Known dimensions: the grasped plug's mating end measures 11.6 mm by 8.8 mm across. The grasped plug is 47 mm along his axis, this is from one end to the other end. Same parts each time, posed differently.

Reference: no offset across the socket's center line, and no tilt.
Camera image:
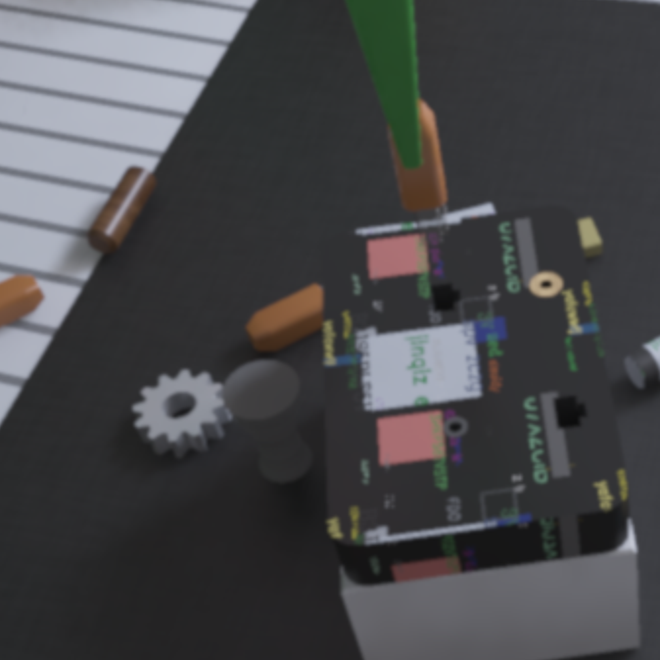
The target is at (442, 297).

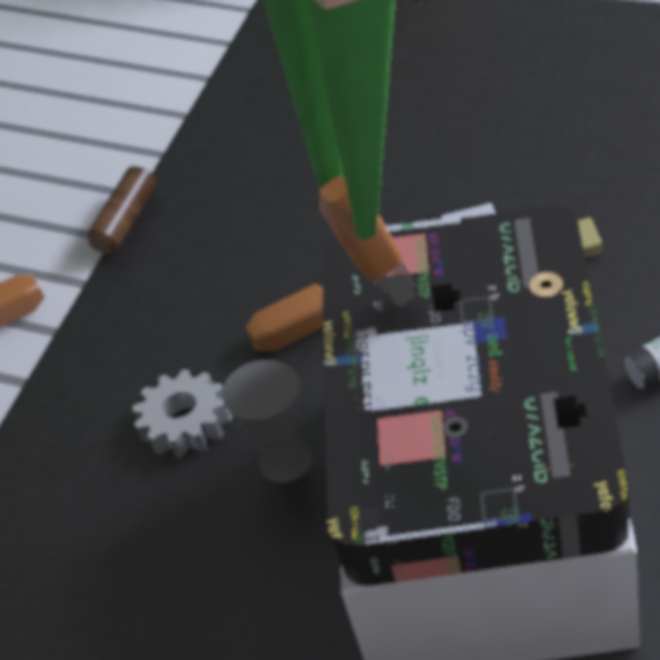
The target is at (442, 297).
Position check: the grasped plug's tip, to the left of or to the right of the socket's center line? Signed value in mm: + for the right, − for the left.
-13
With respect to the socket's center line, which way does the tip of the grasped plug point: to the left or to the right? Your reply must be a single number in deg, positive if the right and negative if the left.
15
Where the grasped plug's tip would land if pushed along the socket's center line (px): (401, 304)

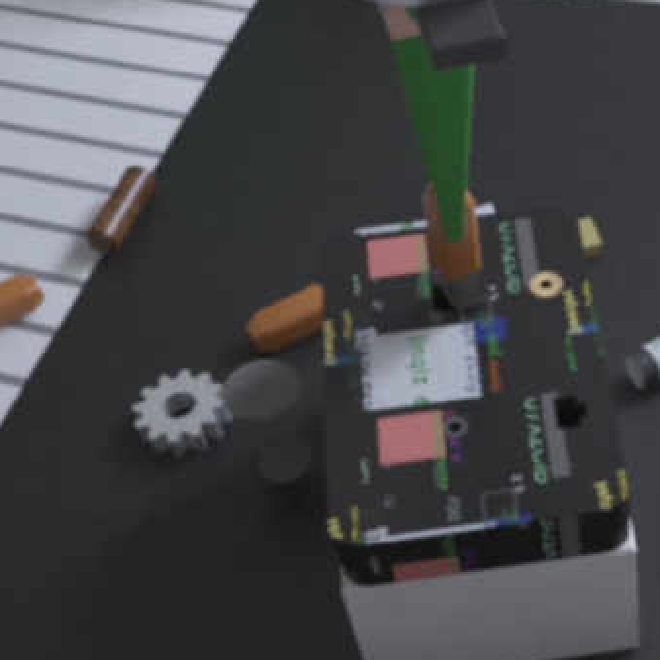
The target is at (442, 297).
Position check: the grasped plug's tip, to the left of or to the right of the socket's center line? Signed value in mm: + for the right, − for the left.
5
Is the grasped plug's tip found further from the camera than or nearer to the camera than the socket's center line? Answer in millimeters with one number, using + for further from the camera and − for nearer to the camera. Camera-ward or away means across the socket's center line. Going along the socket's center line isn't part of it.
-1
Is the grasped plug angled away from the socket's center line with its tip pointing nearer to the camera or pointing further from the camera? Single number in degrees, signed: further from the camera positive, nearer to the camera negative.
0
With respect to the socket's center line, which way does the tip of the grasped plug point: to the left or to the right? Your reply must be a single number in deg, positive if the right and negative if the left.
-2
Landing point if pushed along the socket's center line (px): (459, 298)

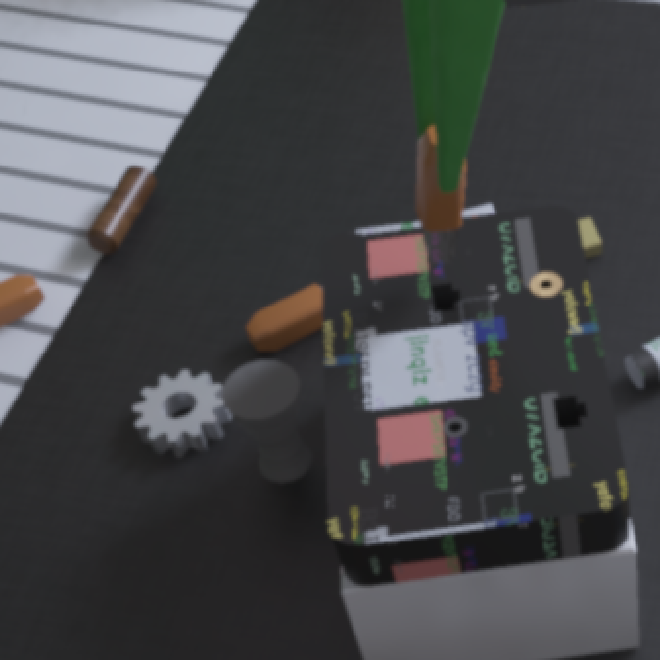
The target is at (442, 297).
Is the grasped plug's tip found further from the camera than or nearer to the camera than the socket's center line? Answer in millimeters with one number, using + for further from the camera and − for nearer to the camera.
9
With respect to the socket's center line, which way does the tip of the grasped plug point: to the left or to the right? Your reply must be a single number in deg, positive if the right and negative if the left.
-9
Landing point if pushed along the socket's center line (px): (441, 277)

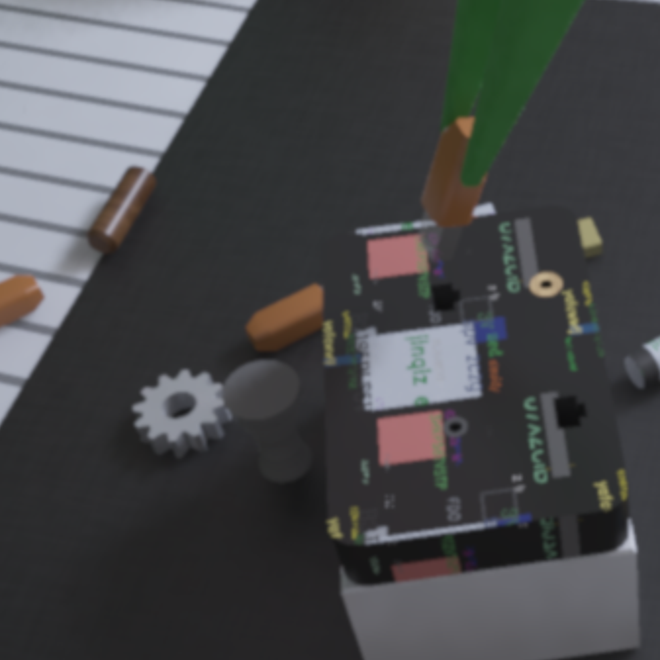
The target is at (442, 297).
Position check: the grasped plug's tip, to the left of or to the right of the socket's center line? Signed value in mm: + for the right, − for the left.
0
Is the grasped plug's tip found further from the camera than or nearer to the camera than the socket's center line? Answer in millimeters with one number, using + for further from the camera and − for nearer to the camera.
0
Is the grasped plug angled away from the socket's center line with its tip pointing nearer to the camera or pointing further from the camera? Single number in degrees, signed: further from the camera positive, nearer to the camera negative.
0
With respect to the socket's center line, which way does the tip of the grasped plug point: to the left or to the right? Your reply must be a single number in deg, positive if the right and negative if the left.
-21
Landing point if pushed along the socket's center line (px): (442, 297)

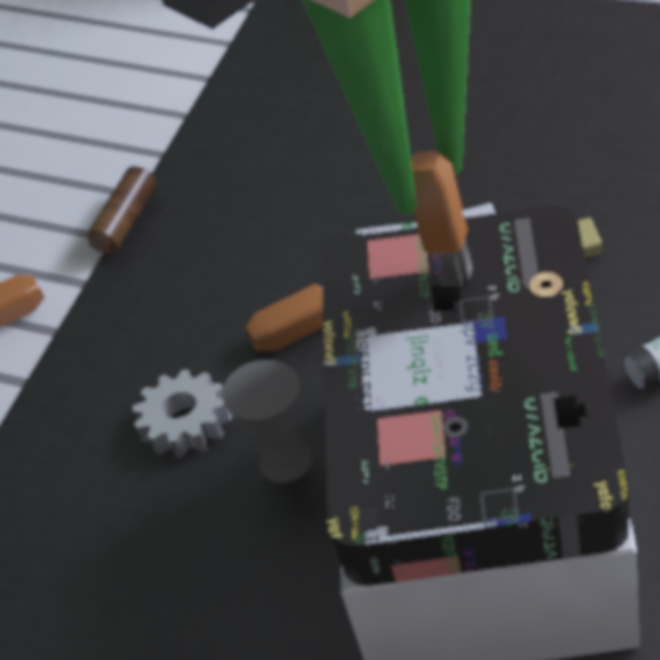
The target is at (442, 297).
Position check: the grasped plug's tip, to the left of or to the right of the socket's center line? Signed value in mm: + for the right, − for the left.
5
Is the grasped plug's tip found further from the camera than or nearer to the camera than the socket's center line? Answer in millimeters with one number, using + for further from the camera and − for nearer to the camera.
9
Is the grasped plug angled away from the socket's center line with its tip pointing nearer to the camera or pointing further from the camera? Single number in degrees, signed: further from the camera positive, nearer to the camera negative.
-2
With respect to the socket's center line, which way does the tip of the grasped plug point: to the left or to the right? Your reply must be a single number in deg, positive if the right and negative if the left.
4
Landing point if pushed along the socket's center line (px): (454, 275)

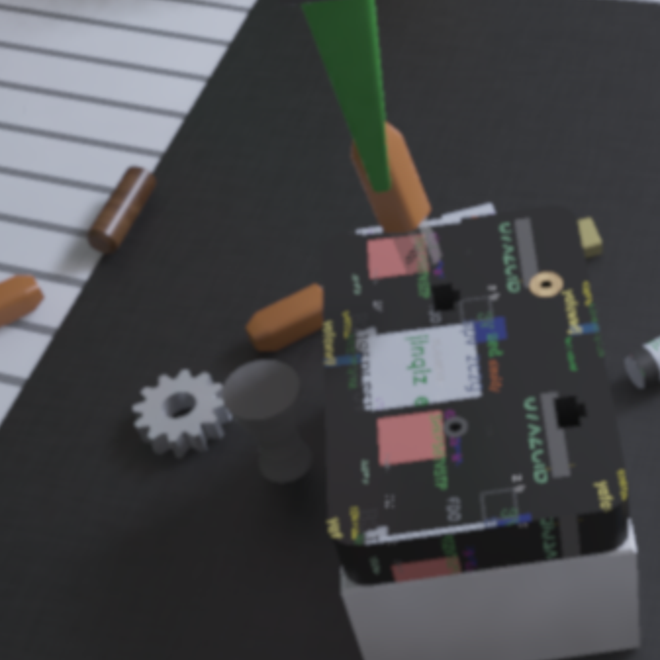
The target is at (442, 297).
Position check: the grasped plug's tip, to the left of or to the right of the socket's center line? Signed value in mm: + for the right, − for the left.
-4
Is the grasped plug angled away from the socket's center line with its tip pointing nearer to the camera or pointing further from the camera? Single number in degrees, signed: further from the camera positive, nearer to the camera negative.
-15
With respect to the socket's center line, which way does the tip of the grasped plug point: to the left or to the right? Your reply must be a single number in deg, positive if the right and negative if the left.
10
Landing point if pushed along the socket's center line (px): (430, 298)
